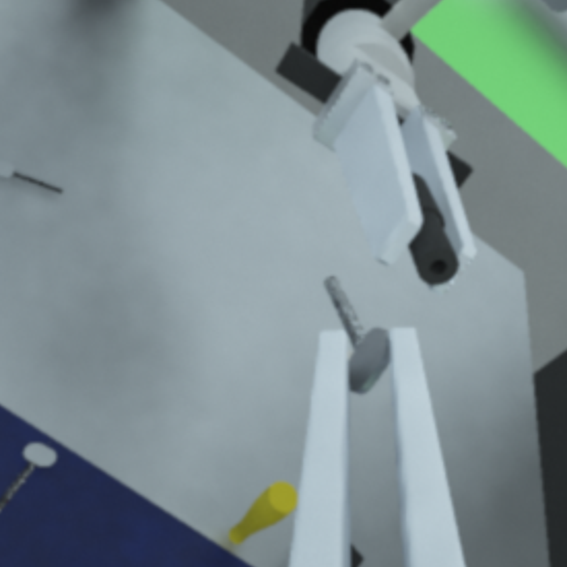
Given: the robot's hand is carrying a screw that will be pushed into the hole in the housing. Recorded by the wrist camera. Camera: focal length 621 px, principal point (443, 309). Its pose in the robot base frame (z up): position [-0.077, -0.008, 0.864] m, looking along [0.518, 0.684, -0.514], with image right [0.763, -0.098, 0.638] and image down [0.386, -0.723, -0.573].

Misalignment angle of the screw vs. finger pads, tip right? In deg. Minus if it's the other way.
-15
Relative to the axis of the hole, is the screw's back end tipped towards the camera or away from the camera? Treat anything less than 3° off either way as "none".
none
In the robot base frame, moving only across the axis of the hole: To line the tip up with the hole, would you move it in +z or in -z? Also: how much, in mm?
17.3 mm +z
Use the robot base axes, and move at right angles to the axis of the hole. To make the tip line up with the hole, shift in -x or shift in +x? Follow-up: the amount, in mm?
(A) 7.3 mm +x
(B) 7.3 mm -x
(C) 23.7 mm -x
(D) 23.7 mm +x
D
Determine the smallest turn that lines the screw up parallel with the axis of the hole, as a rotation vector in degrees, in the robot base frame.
[7, -1, -5]
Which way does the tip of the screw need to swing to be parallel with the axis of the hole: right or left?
Right
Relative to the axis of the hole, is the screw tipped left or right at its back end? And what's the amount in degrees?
9° right
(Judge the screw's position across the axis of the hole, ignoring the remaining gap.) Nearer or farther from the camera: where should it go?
farther
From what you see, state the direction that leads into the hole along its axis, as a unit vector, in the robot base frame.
[0.00, 0.98, -0.21]
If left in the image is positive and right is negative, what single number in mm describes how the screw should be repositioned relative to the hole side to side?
-28.9 mm
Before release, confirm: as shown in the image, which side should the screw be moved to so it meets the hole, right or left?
Right
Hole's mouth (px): (438, 267)
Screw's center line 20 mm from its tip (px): (350, 321)
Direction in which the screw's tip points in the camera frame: [-0.37, -0.52, 0.77]
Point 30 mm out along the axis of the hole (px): (466, 334)
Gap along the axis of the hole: 1.2 mm
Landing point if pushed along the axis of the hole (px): (330, 279)
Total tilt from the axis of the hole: 9°
